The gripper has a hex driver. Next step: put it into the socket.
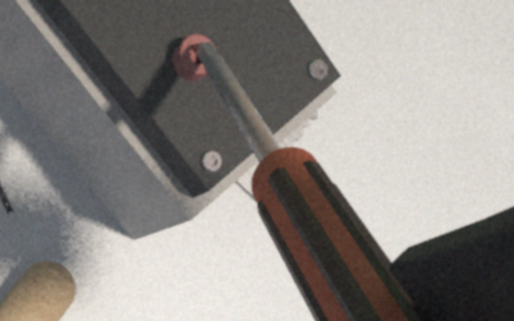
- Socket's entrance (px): (199, 53)
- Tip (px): (205, 50)
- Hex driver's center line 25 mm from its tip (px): (227, 87)
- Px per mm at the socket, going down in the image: 4.1
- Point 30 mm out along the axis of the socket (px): (239, 14)
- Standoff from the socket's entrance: 4.2 mm
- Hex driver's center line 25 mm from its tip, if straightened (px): (239, 17)
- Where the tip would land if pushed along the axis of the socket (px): (200, 55)
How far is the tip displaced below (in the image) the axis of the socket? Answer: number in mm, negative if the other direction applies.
+0.4
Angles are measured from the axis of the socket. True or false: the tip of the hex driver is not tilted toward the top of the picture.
False
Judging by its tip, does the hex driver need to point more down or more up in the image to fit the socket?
down
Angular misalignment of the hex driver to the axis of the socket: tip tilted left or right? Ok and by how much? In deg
3.1° right
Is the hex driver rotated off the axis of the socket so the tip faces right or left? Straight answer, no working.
Right
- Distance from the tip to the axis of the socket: 0.5 mm
